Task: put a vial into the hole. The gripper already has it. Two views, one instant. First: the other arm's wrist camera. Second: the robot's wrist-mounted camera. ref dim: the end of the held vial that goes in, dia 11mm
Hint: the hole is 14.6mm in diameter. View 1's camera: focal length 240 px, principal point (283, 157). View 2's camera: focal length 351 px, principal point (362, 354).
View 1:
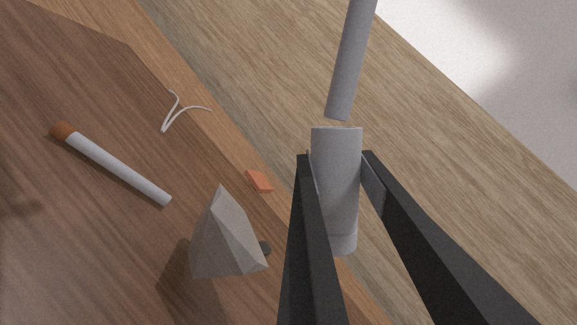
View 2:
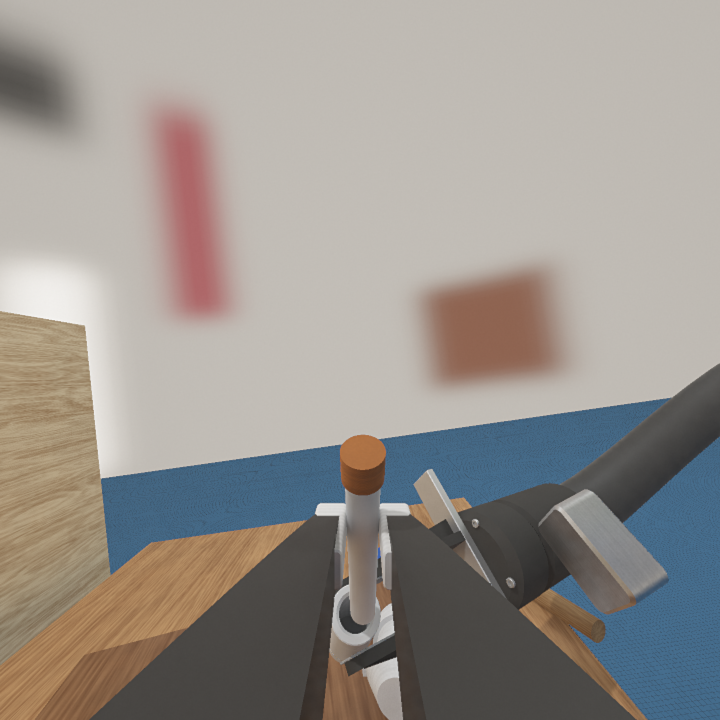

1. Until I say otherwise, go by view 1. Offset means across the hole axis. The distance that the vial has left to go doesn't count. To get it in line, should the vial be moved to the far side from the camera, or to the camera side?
To the far side from the camera, 2.9 mm.
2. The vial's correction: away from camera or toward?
Away from the camera.
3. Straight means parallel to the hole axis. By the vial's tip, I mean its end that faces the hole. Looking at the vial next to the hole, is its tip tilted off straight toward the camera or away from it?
Its tip is tilted off toward the camera.
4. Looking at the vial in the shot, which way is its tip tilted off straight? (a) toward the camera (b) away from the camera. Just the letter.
a
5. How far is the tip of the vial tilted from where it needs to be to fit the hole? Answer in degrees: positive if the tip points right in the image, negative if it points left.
-11°
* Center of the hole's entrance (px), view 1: (336, 127)
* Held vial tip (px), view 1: (335, 119)
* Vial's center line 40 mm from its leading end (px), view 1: (358, 23)
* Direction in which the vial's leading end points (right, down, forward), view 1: [-0.20, 0.97, 0.14]
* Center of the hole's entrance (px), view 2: (355, 612)
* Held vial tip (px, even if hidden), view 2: (362, 610)
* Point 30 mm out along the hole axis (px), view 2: (361, 594)
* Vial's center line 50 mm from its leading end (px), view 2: (362, 547)
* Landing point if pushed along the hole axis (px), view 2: (362, 612)
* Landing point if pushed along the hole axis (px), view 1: (335, 127)
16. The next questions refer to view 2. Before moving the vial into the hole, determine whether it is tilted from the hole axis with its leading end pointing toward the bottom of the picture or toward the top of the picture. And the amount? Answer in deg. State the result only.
Down, 10°
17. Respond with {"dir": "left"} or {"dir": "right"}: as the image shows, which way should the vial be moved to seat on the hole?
{"dir": "left"}
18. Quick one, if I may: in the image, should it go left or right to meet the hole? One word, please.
left
